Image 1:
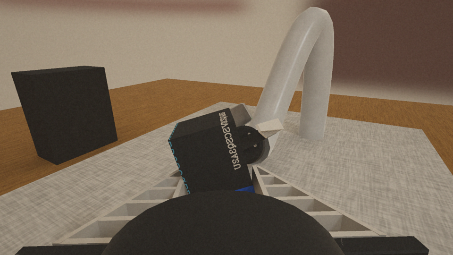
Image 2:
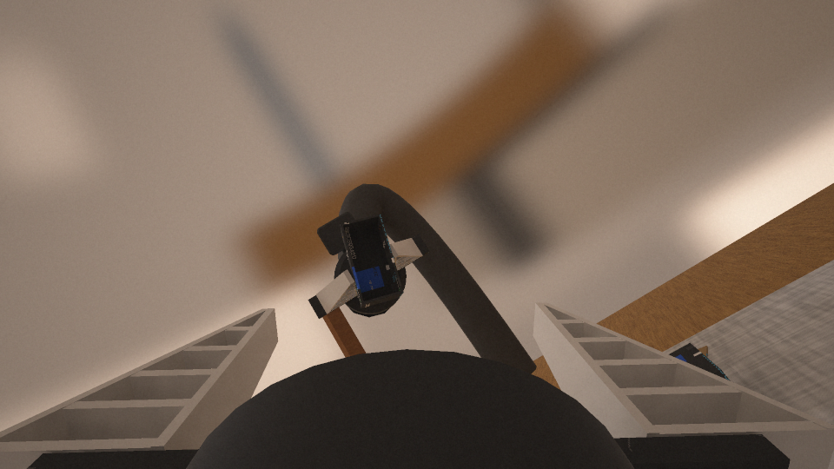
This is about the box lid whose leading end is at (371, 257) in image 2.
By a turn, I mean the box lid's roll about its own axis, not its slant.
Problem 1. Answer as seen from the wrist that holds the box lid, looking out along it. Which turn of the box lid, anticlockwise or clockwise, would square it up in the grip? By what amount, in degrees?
Clockwise, 16°

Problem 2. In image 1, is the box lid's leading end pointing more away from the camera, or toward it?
Away

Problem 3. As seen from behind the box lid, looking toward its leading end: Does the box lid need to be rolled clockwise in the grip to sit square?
Yes
